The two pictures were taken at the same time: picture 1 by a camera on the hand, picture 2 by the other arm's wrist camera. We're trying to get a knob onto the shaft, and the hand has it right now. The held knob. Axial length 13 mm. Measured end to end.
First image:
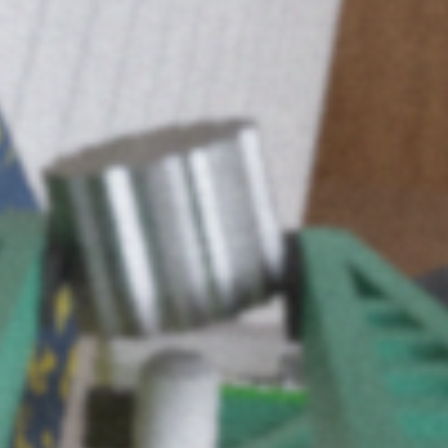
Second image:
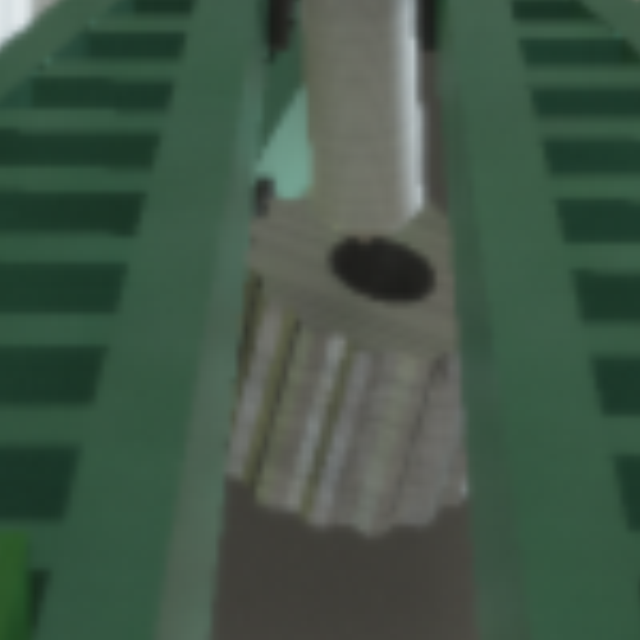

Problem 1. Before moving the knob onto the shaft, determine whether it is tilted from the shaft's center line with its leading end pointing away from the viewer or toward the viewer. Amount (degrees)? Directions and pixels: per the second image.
Toward, 4°
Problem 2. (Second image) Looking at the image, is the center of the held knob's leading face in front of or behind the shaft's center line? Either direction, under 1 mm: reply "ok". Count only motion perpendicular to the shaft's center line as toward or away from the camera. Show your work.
The second image: leading end at (382, 269), shaft at (367, 221)
The first image: leading end at (183, 306), shaft at (179, 354)
Let g be the gap along the axis, d the offset away from the second image's camera, and s the offset to the right in the second image
s ≈ 0.7 mm
In the second image it looks 2.9 mm out along the axis: 0.87 g - 0.5 d = 2.9
In the first image it looks 3.8 mm out along the axis: 0.96 g - 0.26 d - 0.08 s = 3.8
Solving: g = 4.6 mm, d = 2.2 mm
Final answer: Behind
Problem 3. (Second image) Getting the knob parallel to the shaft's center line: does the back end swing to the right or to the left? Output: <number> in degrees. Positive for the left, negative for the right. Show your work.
Leading end at (382, 269)
10 mm back along its center line: (345, 399)
If it were straight, that would be at (388, 409)
The difference has a component of 42.8 px to the left
At about 16.26 px/mm, that's 42.8 / 16.26 = 2.6 mm
Its back end leans asin(2.6 / 10) = 15° that way, so its leading end points to the right
Final answer: -15
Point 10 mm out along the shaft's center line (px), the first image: (187, 233)
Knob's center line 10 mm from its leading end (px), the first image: (156, 184)
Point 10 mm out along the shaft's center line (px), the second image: (374, 365)
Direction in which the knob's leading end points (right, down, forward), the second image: [0.21, -0.86, -0.46]
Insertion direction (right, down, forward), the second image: [-0.05, -0.91, -0.40]
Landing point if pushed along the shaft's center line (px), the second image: (379, 202)
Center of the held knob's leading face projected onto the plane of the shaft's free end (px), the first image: (179, 362)
